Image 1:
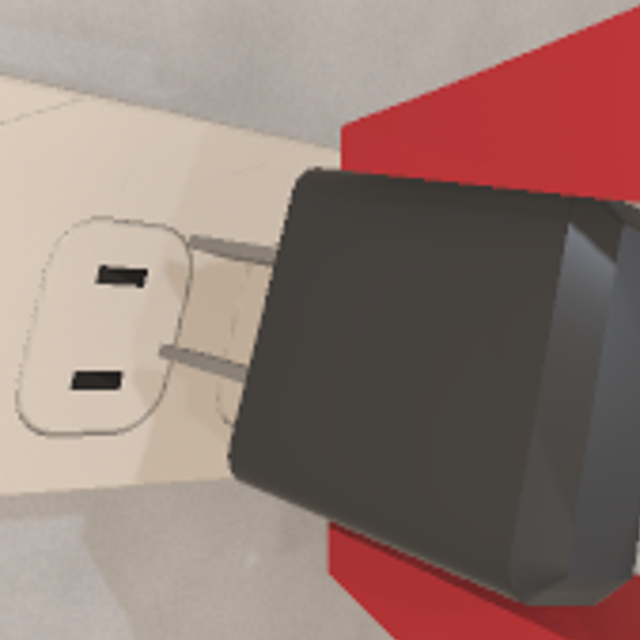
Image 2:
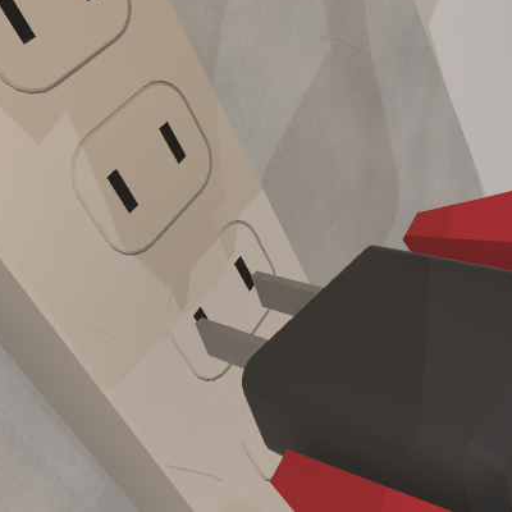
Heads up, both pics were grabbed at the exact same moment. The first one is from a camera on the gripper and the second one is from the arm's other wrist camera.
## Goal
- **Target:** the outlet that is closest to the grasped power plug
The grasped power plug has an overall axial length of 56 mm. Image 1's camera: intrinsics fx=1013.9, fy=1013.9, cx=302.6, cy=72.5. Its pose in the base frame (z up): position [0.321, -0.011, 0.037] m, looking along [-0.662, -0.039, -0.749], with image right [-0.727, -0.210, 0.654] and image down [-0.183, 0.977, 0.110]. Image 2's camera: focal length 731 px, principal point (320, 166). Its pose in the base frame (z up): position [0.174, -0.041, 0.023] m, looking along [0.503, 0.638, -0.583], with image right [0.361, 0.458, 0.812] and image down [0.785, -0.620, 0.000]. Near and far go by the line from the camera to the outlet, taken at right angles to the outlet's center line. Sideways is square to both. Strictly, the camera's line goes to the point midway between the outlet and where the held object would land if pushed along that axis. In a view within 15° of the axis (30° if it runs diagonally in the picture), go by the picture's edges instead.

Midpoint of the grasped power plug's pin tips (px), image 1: (193, 299)
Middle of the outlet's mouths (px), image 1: (109, 328)
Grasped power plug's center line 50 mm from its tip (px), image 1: (562, 386)
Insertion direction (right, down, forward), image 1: [-0.65, -0.11, 0.75]
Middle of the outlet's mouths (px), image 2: (226, 298)
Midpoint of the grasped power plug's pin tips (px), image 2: (231, 311)
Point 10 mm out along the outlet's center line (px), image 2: (269, 305)
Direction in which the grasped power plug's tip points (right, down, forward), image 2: [-0.74, -0.08, 0.67]
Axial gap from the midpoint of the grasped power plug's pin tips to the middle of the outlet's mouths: 9 mm
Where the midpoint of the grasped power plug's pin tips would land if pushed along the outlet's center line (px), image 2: (194, 305)
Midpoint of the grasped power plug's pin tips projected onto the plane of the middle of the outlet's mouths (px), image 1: (153, 280)
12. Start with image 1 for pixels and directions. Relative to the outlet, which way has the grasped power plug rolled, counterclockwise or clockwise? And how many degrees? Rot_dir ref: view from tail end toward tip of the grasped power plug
Clockwise, 8°
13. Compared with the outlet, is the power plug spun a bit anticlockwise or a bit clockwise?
clockwise
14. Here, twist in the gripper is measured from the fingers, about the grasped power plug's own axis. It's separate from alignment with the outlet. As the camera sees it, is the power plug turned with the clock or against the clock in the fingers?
with
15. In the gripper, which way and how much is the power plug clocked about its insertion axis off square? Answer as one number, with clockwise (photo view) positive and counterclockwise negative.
18°
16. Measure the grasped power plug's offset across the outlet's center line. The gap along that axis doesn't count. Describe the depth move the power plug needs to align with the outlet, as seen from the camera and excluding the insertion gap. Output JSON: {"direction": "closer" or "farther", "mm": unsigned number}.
{"direction": "closer", "mm": 2}
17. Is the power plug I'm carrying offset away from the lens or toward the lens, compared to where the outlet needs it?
It's offset away from the lens.
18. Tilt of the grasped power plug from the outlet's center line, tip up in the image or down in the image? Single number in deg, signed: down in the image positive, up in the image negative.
7
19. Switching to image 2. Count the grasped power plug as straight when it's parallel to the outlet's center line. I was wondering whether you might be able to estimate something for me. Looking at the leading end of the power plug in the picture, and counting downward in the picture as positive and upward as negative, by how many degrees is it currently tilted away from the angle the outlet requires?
-6°
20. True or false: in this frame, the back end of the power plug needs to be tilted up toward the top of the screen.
True
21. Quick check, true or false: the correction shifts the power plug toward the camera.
False
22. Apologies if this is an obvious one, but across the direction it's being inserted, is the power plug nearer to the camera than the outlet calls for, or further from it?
nearer
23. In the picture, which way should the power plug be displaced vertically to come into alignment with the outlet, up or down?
Up
